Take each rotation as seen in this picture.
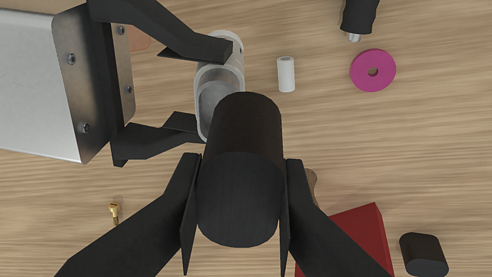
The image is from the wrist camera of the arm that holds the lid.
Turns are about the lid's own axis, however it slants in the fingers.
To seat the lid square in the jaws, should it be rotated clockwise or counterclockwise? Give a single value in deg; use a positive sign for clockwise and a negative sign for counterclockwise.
-3
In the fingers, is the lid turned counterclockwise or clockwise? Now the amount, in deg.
3° clockwise
